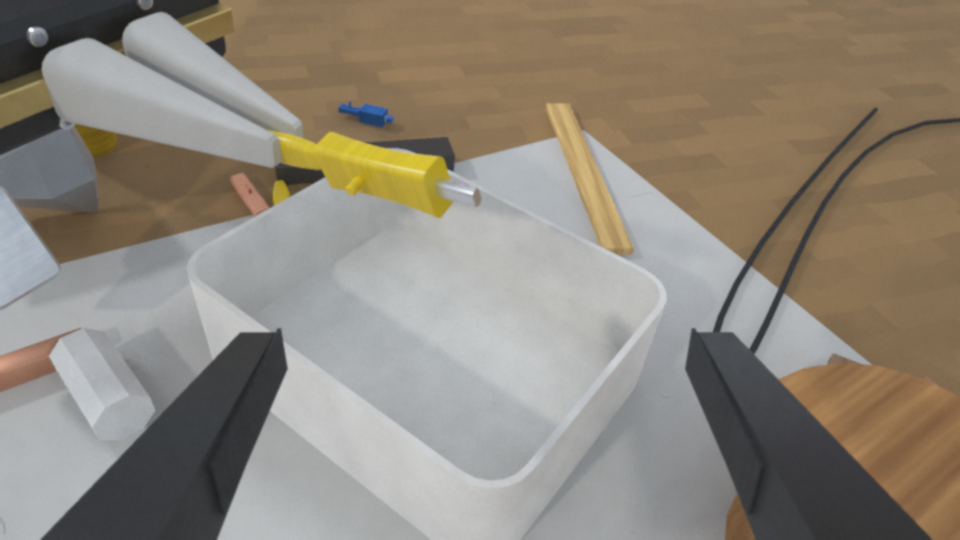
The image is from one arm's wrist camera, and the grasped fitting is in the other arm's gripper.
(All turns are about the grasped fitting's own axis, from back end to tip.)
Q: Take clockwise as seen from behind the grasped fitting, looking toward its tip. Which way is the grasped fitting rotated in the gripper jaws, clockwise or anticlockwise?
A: Clockwise
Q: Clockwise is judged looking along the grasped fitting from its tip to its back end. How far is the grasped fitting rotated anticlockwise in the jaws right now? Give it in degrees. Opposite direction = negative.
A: 14
